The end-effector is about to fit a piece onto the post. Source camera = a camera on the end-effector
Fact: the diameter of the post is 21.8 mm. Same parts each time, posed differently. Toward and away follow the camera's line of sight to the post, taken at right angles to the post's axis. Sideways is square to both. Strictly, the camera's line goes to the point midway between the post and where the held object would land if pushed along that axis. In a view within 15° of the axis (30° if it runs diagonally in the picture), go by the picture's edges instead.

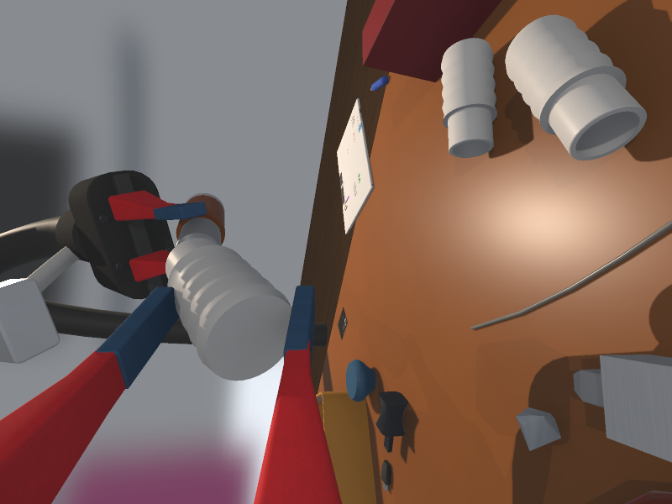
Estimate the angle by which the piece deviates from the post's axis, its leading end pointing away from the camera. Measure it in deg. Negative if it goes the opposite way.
+5
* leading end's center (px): [196, 264]
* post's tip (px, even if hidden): [197, 254]

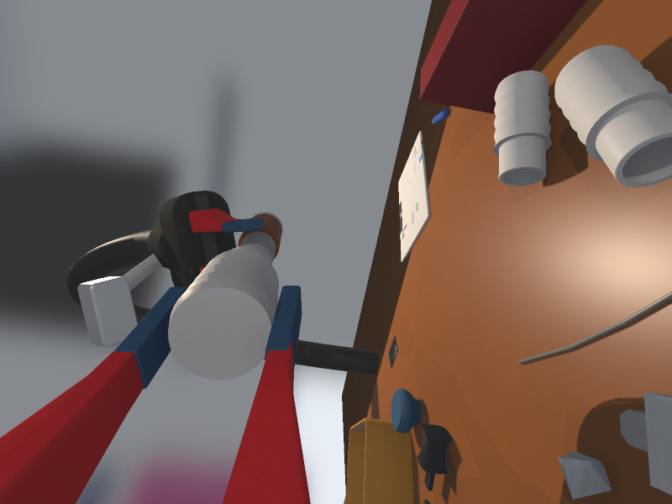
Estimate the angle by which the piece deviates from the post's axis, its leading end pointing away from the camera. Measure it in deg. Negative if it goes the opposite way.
+6
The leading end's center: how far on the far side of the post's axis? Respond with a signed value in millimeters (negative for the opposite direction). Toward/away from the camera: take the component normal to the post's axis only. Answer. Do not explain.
-3.7
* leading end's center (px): [245, 272]
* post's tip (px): [252, 262]

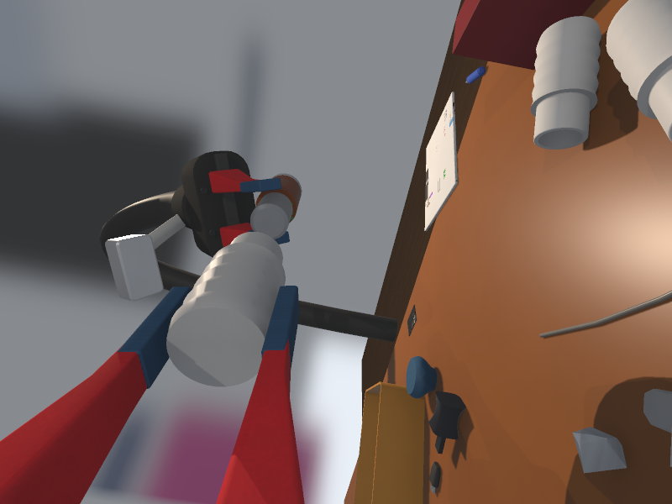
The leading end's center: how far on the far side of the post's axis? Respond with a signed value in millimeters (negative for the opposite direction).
+7.6
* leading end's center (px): [255, 257]
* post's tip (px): [268, 223]

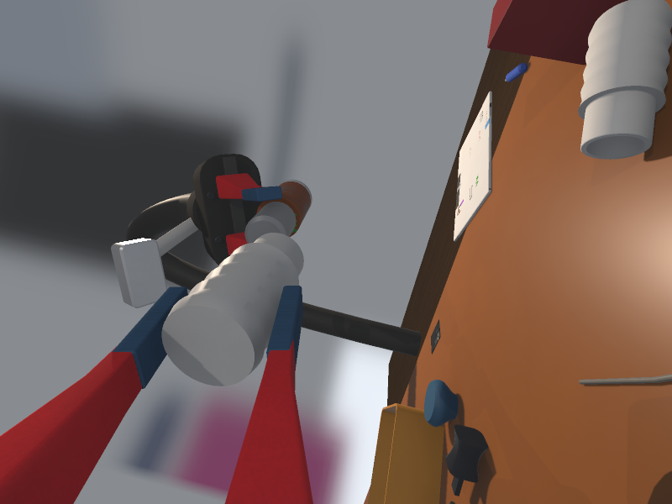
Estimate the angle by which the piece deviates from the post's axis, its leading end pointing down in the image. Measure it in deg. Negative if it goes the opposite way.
0
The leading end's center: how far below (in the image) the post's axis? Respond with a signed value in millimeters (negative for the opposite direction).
+7.5
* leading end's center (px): [277, 258]
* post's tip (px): [264, 237]

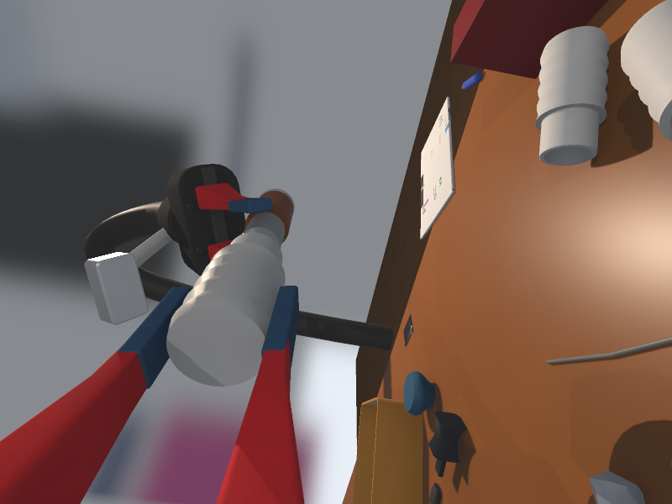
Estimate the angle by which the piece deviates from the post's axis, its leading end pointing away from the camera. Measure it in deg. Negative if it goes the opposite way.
0
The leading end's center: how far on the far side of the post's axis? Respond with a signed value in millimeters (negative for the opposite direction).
0.0
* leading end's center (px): [255, 257]
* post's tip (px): [259, 248]

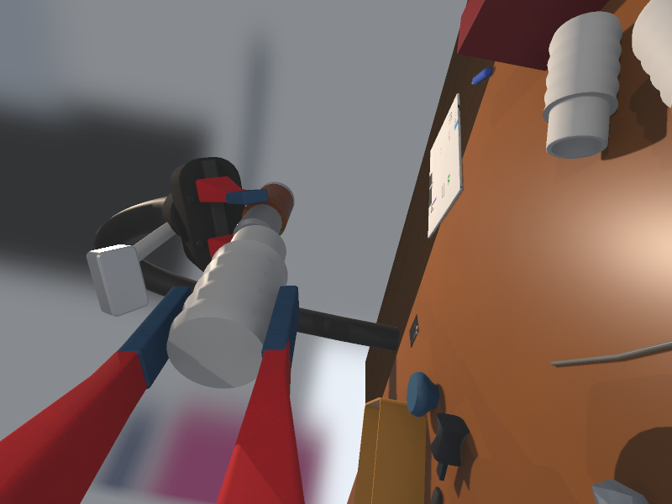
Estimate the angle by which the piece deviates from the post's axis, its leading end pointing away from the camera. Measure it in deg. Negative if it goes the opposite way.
-5
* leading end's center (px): [258, 249]
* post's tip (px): [253, 239]

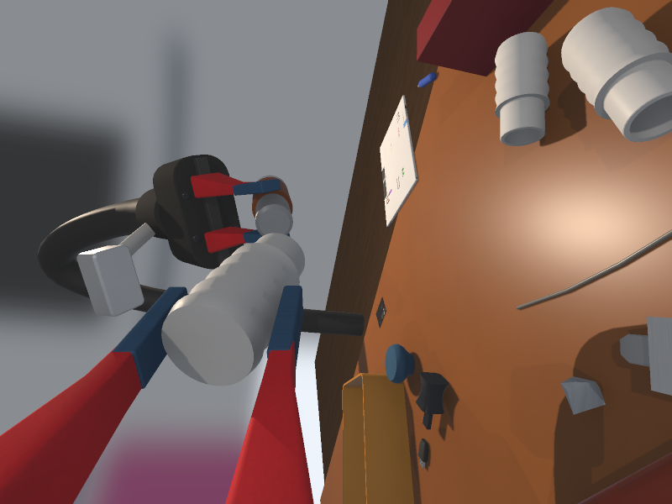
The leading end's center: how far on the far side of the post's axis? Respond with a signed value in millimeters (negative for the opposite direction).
+6.4
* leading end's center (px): [278, 258]
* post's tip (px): [274, 223]

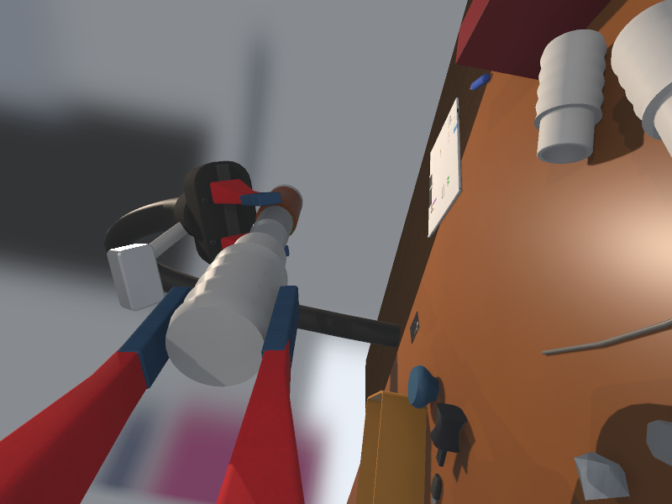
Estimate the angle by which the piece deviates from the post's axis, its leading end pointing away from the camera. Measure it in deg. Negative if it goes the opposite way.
0
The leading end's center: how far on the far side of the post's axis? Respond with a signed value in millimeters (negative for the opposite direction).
0.0
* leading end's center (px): [259, 257]
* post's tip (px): [268, 238]
